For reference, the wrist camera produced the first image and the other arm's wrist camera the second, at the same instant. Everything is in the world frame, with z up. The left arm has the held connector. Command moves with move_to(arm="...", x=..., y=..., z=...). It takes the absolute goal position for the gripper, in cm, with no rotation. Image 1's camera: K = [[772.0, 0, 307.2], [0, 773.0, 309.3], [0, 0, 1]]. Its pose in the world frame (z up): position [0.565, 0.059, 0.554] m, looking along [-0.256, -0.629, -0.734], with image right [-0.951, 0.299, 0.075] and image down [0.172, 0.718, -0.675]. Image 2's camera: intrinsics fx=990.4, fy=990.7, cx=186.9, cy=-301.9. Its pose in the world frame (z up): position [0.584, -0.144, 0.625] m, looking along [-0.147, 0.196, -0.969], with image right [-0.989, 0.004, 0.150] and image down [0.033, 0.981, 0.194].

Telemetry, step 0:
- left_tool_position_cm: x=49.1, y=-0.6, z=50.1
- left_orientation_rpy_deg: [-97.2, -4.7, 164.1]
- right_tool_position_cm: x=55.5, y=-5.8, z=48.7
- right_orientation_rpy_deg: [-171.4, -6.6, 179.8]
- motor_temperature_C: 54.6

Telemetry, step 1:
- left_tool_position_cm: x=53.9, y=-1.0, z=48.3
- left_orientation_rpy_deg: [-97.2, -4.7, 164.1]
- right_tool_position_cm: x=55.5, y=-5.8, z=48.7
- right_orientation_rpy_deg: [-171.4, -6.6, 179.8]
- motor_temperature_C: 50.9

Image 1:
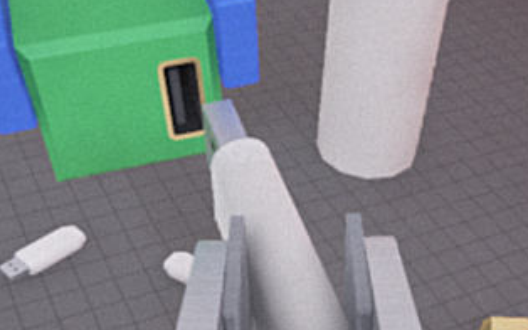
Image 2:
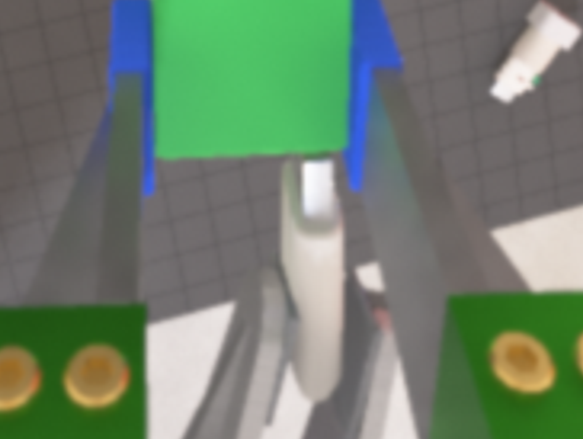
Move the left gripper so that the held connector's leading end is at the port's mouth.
move_to(arm="left", x=54.3, y=-1.7, z=48.5)
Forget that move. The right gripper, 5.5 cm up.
move_to(arm="right", x=55.5, y=-5.8, z=54.2)
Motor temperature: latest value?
50.9 C
